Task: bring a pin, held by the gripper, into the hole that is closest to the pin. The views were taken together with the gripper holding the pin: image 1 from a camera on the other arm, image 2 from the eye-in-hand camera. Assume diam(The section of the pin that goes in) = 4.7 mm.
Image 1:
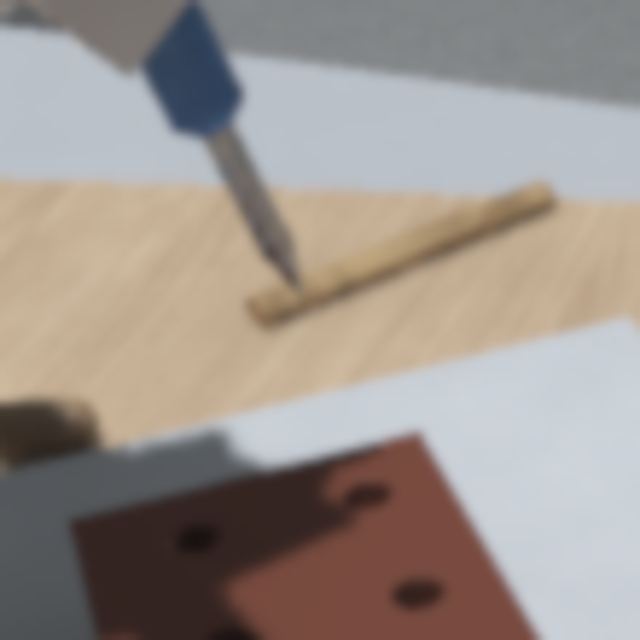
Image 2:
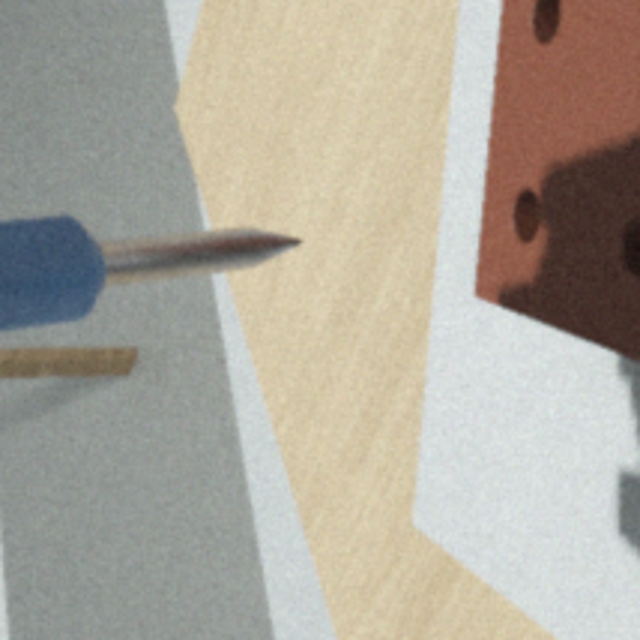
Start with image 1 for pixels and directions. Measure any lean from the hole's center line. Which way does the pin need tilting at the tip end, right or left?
Left

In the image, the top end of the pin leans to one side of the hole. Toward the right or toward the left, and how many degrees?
Toward the left, 16°

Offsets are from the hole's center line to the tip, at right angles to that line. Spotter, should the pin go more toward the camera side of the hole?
Yes

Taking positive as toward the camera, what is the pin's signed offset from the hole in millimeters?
-2.7 mm

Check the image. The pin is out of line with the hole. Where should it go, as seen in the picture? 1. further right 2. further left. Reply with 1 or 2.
1

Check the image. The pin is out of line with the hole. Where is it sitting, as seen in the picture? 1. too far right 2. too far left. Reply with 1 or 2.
2

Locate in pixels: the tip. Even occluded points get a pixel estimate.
(300, 292)

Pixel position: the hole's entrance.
(367, 493)

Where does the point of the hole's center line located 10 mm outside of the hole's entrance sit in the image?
(358, 434)

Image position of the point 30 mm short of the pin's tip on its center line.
(203, 102)

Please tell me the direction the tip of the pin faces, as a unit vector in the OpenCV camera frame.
[0.38, 0.80, 0.47]

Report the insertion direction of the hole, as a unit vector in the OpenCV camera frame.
[0.10, 0.86, 0.50]

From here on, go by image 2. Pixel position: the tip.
(301, 241)

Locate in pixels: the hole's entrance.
(524, 216)

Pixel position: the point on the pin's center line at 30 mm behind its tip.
(59, 269)

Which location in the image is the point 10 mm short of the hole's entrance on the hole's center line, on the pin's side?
(456, 213)

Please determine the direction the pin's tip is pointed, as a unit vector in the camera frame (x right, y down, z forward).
[0.74, -0.13, 0.66]

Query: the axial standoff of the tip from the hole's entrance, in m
0.0321 m

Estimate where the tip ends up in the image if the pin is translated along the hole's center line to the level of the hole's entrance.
(538, 247)

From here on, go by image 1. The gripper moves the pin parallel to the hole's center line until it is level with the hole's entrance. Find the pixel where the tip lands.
(333, 488)

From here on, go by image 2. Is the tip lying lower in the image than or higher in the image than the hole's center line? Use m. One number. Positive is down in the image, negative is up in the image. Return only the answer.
0.0039

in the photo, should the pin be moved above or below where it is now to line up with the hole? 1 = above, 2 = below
1
